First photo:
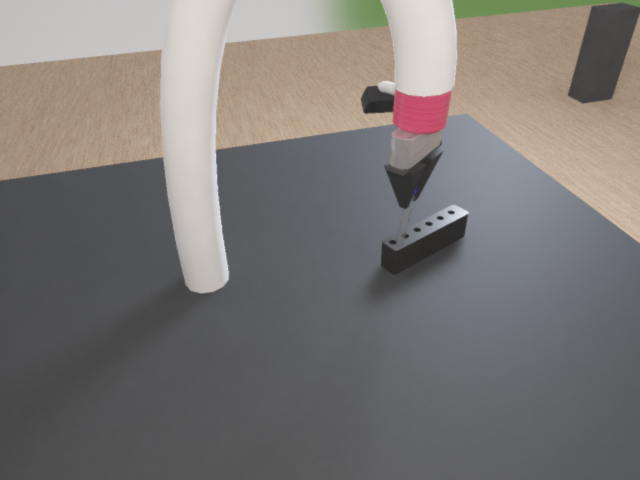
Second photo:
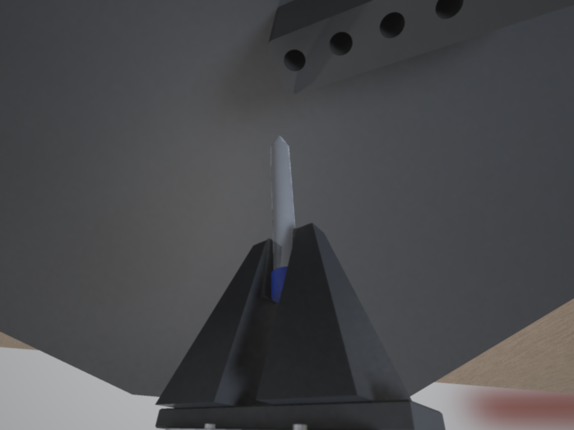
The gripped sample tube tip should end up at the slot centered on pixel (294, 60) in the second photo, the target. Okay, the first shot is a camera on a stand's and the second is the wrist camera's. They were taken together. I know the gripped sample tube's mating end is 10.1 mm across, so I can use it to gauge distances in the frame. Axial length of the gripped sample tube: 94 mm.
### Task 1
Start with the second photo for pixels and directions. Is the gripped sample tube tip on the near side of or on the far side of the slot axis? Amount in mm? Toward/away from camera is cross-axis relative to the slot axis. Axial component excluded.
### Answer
35.6 mm to the far side
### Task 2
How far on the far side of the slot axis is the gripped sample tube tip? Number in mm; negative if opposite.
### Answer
35.6
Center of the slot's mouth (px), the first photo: (392, 242)
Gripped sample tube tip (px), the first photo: (398, 247)
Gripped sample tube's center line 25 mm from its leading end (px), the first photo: (401, 232)
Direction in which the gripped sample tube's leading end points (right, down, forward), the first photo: [-0.09, 0.81, 0.58]
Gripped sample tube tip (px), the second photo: (279, 137)
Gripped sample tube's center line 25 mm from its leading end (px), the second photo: (280, 168)
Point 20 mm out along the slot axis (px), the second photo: (292, 81)
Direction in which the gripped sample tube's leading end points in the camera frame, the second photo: [-0.05, -0.79, 0.61]
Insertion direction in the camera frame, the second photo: [0.08, -0.78, 0.62]
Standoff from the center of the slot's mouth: 17.5 mm
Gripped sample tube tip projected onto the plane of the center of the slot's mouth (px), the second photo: (281, 119)
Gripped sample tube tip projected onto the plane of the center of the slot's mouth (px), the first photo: (397, 258)
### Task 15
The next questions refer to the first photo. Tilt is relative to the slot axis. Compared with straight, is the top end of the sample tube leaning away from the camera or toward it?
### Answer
Away
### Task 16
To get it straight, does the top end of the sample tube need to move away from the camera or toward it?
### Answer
Toward
